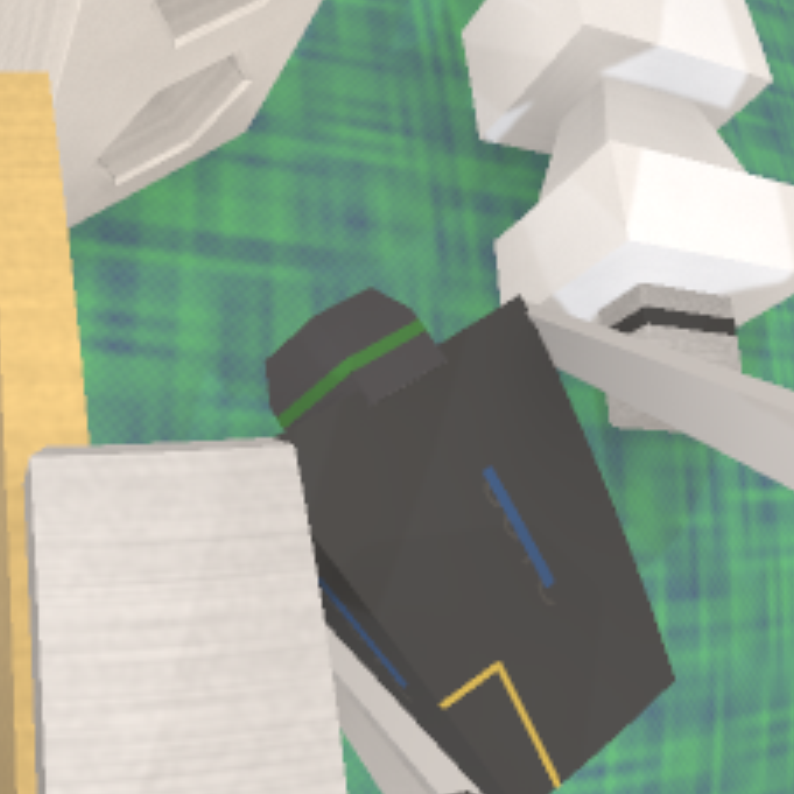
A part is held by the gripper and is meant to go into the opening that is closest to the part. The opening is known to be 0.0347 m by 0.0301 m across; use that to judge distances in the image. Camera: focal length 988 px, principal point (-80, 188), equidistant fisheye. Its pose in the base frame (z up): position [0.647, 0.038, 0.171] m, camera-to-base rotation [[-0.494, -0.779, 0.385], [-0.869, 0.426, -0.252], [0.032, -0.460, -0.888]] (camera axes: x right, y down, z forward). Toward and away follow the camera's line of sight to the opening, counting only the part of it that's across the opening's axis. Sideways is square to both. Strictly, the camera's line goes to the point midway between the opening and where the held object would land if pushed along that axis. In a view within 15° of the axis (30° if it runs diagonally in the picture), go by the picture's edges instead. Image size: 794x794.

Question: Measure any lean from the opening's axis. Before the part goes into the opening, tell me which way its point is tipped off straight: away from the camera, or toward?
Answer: Away

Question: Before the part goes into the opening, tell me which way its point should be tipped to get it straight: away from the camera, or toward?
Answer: Toward

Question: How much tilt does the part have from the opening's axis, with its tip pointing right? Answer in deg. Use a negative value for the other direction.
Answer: 1

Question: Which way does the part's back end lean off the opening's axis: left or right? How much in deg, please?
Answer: Left, 1 deg

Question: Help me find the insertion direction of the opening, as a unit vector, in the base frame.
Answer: [1.00, 0.00, 0.00]

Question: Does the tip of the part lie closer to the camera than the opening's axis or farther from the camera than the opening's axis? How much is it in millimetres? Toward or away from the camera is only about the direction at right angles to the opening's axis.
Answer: Farther, 1.9 mm

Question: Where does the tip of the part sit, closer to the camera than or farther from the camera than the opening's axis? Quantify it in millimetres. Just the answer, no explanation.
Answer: Farther, 1.9 mm

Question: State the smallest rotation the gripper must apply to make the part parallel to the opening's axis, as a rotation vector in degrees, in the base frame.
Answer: [0, -9, 7]

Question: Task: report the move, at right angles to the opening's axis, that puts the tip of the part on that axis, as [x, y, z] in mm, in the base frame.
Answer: [0.0, 0.2, 2.1]

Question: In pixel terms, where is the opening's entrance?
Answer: (175, 121)

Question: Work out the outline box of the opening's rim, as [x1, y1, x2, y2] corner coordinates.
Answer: [99, 58, 246, 180]

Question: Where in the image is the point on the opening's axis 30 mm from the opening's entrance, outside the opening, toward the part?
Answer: (276, 258)

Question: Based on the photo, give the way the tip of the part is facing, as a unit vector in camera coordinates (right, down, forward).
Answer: [-0.39, -0.74, 0.54]

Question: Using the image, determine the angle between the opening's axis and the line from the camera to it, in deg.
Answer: 73 deg

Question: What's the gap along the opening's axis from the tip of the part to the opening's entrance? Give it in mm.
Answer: 44.4 mm

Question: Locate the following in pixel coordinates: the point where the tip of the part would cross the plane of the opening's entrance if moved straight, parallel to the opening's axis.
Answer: (173, 127)

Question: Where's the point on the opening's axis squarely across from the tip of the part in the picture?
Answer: (326, 328)

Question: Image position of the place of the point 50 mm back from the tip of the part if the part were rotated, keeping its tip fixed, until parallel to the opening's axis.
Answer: (481, 574)
